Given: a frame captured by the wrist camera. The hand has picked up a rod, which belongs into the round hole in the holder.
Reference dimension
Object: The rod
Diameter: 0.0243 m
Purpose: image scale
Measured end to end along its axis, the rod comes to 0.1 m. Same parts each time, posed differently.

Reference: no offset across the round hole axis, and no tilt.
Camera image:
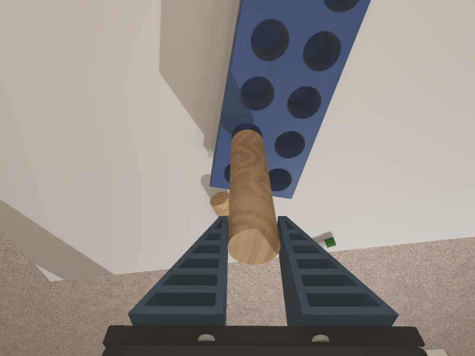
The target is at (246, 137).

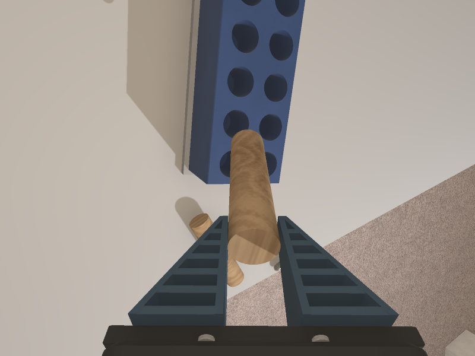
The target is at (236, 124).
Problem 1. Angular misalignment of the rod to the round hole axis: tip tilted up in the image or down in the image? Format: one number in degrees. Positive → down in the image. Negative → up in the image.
-25

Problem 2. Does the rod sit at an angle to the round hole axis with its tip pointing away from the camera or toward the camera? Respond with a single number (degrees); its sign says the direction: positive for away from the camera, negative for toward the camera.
20

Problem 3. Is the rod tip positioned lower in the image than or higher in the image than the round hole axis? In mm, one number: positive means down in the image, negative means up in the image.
13.6

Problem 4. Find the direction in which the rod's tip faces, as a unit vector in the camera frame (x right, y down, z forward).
[0.01, -0.57, 0.82]

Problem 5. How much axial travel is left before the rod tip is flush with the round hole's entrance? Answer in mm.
35.4 mm

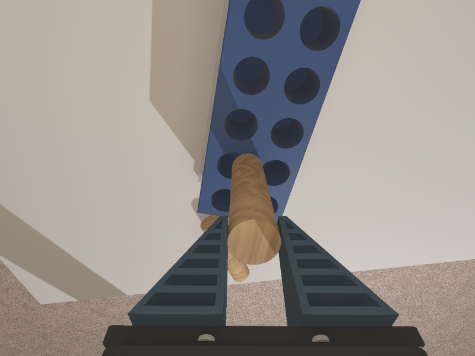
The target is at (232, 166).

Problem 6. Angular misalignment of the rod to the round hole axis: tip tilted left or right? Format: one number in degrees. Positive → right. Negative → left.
0

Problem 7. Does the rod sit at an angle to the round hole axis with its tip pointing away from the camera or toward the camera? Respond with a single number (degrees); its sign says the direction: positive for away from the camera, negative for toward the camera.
10

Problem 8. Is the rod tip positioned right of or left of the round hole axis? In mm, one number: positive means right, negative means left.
11.9

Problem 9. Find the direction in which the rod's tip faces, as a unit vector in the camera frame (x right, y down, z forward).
[0.01, -0.37, 0.93]

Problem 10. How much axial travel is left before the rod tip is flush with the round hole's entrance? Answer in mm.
4.4 mm

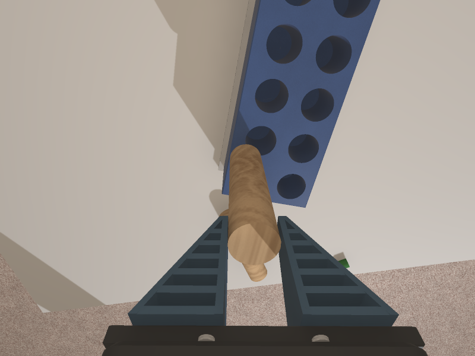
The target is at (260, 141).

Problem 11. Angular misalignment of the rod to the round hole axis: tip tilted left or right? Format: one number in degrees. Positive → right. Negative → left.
0

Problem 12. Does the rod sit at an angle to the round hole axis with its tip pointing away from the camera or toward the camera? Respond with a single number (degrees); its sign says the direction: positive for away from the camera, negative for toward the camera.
0

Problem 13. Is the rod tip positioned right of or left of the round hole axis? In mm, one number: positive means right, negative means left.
-14.3

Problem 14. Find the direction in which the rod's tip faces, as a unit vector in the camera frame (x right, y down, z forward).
[-0.01, -0.45, 0.89]

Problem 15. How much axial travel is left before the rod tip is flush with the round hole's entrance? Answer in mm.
10.1 mm

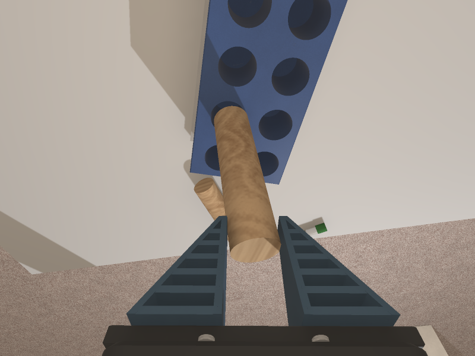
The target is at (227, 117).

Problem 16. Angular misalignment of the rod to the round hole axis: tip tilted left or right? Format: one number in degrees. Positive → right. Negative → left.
-6

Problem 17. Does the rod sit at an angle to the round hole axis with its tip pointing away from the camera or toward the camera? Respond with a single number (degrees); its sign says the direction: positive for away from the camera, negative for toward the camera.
-11

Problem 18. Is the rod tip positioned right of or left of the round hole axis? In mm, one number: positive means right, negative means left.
2.2

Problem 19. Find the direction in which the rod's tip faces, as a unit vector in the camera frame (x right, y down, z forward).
[-0.12, -0.74, 0.66]

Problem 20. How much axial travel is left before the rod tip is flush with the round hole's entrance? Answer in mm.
2.9 mm

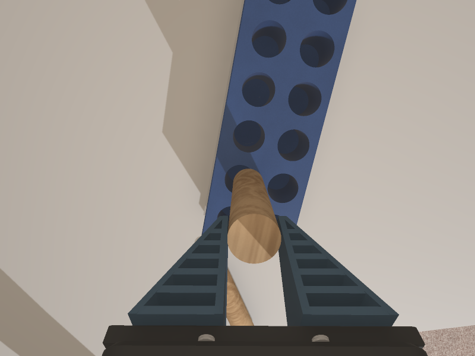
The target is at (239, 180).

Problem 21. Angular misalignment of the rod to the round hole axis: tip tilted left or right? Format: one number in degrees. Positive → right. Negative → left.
0

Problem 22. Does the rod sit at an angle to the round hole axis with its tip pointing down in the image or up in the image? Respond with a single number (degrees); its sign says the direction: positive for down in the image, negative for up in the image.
0

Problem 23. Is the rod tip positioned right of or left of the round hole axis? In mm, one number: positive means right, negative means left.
6.7

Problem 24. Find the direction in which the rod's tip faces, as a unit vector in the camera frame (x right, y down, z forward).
[0.02, -0.23, 0.97]

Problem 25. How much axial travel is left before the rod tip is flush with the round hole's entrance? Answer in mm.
Hard to tell from nearly end-on: about 0 to 5 mm. A look from the side would settle it.

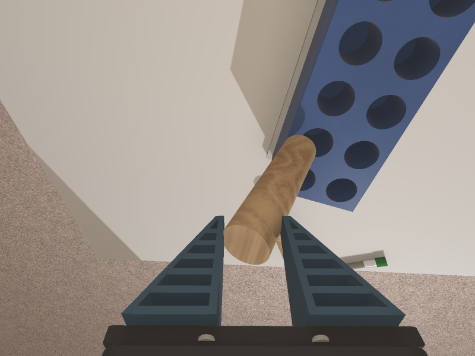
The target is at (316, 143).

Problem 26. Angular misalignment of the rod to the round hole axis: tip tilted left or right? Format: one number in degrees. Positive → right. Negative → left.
15

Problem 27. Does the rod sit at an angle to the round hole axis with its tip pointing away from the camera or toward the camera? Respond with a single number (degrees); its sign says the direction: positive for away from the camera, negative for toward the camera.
4

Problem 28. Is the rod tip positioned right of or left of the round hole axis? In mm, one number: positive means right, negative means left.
-12.8

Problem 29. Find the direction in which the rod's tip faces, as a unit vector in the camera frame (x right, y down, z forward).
[0.42, -0.51, 0.75]

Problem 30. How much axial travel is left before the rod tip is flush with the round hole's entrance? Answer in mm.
12.1 mm

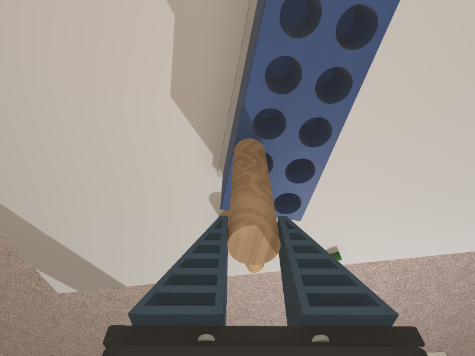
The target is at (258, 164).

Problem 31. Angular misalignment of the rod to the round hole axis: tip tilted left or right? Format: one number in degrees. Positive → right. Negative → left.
1

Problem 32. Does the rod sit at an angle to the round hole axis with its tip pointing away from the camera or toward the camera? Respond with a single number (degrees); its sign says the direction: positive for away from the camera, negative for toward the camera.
5

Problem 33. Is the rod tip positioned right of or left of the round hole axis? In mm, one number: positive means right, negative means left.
-6.1

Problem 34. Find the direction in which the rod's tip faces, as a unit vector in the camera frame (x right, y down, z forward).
[0.03, -0.50, 0.87]

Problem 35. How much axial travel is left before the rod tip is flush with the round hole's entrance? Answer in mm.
2.9 mm
